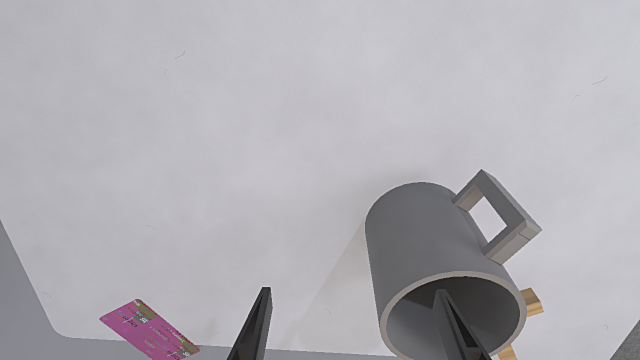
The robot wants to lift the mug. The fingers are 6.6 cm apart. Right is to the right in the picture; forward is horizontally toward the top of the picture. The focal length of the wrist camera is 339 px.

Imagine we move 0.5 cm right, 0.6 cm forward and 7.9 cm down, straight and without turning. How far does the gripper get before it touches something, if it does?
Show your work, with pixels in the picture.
Path of the gripper's tip: (352, 298) to (353, 188)
Height above the table: 11.6 cm to 3.6 cm
Nothing is in the way.
Answer: All the way

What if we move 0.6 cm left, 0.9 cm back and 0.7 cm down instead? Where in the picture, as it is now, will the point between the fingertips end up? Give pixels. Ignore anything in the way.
(336, 300)

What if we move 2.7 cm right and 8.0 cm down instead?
(389, 196)
